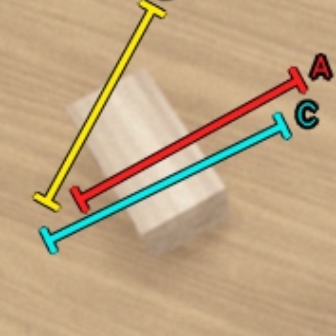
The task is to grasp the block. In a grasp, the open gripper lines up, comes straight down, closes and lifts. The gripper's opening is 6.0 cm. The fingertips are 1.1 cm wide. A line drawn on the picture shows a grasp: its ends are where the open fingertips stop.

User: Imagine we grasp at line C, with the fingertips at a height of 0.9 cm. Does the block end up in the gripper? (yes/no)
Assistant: yes
